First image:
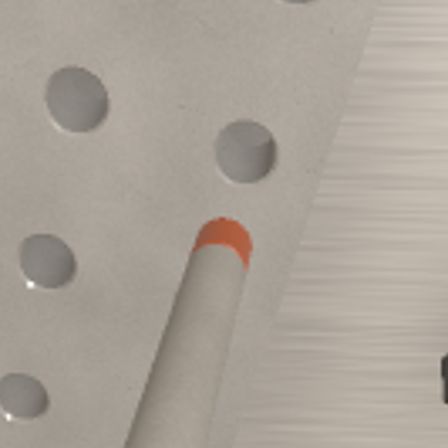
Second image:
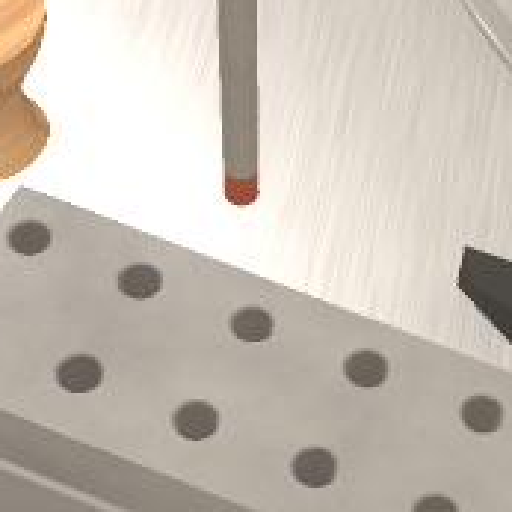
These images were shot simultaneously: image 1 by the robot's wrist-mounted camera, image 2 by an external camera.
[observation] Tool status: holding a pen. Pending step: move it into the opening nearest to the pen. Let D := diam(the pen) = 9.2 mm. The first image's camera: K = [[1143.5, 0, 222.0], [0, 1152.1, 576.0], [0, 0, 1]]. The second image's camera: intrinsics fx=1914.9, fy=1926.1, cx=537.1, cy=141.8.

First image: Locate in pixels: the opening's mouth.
(244, 155)

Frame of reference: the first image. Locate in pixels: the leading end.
(224, 243)

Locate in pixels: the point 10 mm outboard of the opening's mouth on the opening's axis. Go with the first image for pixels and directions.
(241, 173)

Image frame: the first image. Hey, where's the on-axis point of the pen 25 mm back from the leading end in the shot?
(205, 308)

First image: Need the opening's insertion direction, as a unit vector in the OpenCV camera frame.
[0.08, -0.63, 0.77]

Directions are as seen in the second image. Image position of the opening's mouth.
(253, 323)

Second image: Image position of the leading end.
(241, 195)

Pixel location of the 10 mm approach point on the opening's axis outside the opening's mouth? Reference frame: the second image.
(254, 302)

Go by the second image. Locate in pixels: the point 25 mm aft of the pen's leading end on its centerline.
(240, 131)

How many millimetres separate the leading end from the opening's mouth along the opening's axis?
54.6 mm

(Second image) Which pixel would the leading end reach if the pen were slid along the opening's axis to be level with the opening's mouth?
(236, 320)

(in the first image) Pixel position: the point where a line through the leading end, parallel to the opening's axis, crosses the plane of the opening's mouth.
(246, 131)

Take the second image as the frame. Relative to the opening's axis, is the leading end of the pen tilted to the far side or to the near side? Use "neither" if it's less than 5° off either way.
neither

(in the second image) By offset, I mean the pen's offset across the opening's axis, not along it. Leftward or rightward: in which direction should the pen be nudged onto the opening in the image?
Rightward

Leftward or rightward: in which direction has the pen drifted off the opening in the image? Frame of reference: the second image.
Leftward

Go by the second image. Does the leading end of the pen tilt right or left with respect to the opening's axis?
right

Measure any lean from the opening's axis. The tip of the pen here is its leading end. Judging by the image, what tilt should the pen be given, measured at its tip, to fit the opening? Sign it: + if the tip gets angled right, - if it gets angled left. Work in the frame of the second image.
-2°

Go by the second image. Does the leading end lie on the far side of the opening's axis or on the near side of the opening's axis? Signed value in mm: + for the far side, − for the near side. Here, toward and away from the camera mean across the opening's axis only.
1.0
